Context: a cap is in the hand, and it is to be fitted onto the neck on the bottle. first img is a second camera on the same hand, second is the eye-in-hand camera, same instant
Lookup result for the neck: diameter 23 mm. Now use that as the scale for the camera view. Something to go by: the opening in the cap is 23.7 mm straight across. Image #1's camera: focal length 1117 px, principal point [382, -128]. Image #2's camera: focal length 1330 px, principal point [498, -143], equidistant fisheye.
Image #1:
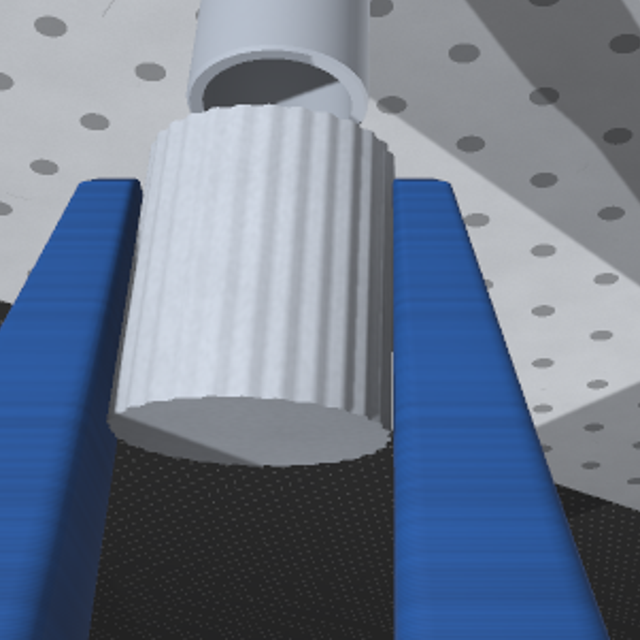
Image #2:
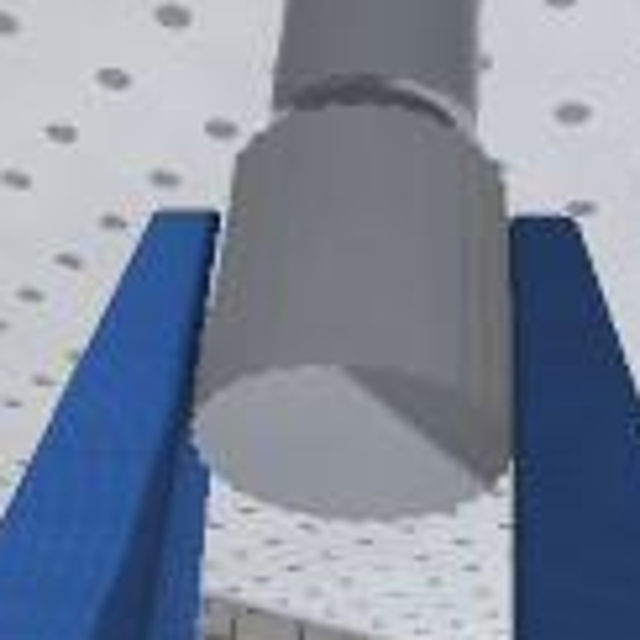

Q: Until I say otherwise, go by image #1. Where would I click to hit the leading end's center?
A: [273, 161]
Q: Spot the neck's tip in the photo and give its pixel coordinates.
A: [277, 105]
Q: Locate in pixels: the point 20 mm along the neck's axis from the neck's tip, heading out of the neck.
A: [265, 252]
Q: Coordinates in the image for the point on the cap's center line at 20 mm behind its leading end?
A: [258, 333]
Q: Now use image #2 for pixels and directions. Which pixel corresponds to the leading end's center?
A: [366, 200]
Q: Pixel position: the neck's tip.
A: [372, 137]
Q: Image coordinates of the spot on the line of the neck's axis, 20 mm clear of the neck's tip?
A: [361, 300]
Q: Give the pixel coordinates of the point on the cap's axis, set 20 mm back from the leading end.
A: [356, 360]
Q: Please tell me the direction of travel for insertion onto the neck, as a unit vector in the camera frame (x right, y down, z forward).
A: [0.00, -0.68, 0.73]
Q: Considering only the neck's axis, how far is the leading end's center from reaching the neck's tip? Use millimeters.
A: 8.2 mm
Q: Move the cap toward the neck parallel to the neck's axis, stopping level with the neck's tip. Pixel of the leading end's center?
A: [371, 137]
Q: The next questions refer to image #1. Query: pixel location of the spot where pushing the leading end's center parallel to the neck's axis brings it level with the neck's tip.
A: [278, 105]
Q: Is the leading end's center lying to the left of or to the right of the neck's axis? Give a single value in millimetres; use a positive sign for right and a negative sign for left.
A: 0.1
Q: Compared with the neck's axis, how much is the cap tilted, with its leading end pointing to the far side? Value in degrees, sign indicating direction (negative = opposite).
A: -8.0
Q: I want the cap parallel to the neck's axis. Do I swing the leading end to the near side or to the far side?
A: Far side
